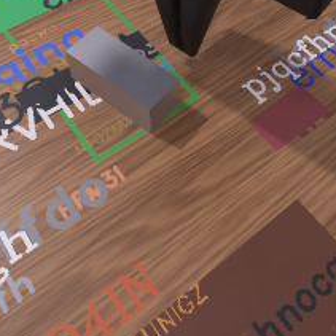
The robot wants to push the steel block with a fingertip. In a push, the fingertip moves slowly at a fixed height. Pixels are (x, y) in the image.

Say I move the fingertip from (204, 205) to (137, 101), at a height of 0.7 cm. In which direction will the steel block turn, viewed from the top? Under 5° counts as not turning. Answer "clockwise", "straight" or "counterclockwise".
straight
